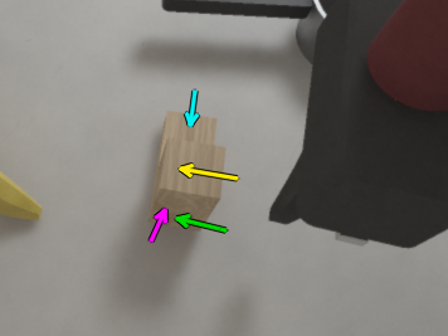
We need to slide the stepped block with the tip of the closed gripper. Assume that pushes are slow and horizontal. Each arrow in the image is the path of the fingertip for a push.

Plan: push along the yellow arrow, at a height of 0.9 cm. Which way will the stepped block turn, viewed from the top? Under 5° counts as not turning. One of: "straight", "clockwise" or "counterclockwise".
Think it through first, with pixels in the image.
The push goes from (236, 178) to (181, 168).
In the image, it goes mostly left.
The center of mass is at (185, 175). Projected to the push's height, it's at (181, 184).
The push's line passes above the center of mass.
Pushing left, above the center of mass, turns it counterclockwise.
Answer: counterclockwise
